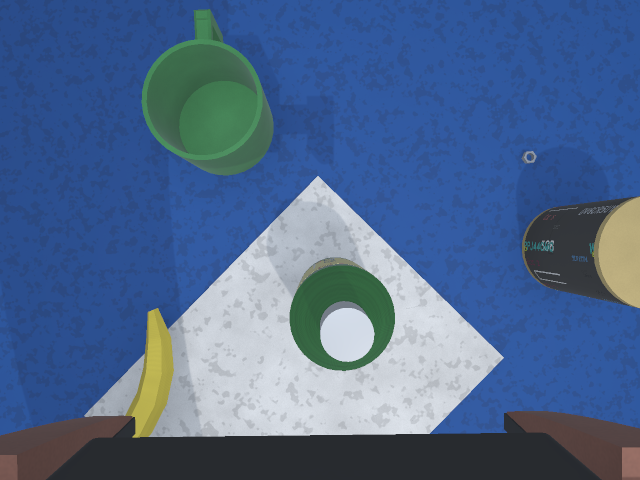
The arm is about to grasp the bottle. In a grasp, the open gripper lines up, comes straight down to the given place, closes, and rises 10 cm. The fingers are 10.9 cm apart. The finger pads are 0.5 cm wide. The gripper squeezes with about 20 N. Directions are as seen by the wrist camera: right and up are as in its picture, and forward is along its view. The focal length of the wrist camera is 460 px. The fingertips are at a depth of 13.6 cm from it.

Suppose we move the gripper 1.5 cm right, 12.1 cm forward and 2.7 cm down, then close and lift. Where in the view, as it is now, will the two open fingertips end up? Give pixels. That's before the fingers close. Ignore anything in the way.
(248, 386) and (443, 384)

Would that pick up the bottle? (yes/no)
no

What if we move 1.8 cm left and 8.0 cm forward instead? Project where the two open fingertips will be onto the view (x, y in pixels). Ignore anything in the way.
(165, 356) and (398, 354)
